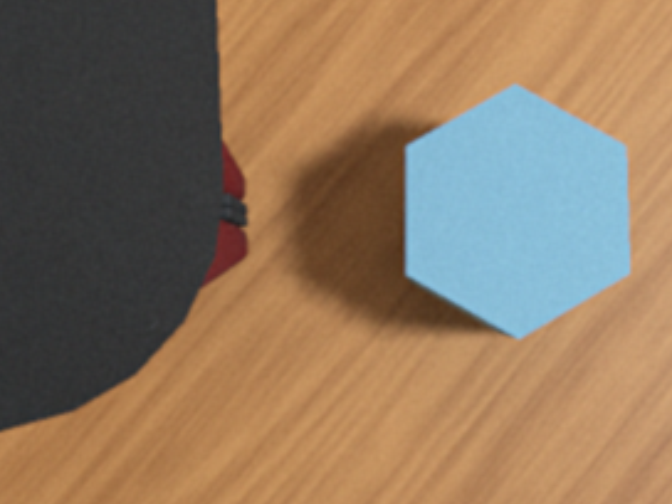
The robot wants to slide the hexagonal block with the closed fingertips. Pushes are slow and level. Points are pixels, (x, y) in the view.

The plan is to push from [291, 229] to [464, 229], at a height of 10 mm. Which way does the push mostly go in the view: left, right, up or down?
right

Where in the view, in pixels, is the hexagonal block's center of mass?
[507, 220]

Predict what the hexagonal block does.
It slides along with almost no turn.
